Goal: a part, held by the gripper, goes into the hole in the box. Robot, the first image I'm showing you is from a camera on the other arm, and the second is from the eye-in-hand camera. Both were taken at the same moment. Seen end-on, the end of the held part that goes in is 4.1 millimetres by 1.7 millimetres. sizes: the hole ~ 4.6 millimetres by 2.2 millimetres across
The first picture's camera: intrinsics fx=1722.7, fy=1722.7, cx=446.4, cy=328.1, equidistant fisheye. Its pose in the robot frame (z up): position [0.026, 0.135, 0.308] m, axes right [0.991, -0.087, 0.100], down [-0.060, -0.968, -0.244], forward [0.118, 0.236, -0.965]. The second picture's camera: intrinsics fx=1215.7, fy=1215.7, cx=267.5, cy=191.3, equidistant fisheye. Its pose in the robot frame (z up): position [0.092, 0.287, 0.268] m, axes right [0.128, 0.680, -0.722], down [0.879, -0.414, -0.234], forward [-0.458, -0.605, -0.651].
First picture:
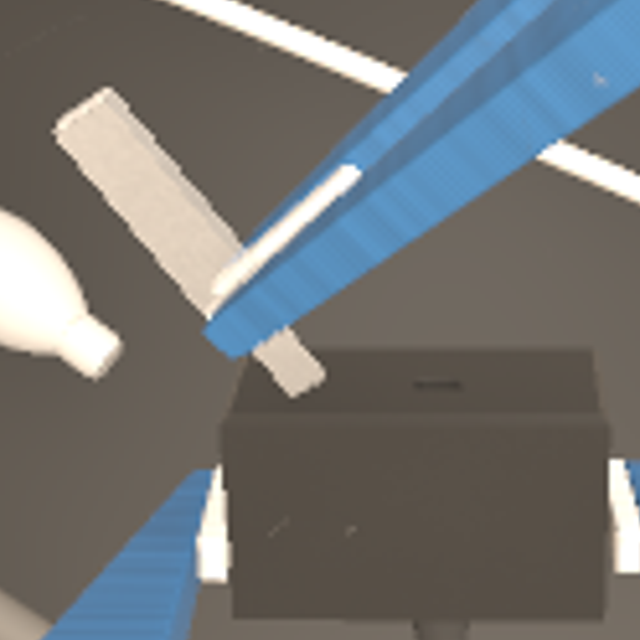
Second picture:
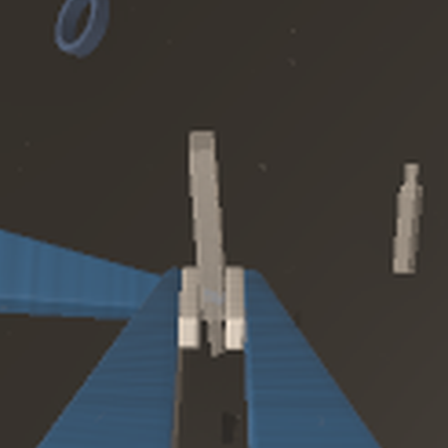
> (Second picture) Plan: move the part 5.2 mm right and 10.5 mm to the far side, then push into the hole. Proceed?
No. That move goes the wrong way. Swing the part's back end 17.8° right and 29.8° to the near side, pivoting on its tip. Move the part 5.2 mm right and 10.5 mm to the near side. Then push it straight in.
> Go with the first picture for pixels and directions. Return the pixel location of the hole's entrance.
(437, 384)
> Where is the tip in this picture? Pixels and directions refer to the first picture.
(309, 382)
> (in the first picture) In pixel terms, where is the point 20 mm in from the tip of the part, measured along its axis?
(174, 221)
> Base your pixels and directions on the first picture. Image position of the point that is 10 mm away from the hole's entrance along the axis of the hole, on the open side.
(435, 282)
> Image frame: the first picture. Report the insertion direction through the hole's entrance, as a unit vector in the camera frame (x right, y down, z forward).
[0.01, 0.93, 0.36]
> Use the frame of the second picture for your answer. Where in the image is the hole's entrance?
(230, 427)
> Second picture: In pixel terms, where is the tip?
(217, 347)
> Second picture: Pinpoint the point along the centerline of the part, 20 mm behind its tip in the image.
(207, 226)
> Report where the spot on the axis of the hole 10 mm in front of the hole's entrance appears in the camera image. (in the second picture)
(238, 405)
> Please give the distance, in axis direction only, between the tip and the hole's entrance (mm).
1.3
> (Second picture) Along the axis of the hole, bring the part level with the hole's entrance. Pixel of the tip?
(216, 350)
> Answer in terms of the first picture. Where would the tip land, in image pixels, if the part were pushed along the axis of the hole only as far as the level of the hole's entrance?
(310, 395)
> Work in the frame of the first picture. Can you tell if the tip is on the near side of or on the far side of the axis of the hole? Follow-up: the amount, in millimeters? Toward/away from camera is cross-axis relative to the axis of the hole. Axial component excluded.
1.5 mm to the near side
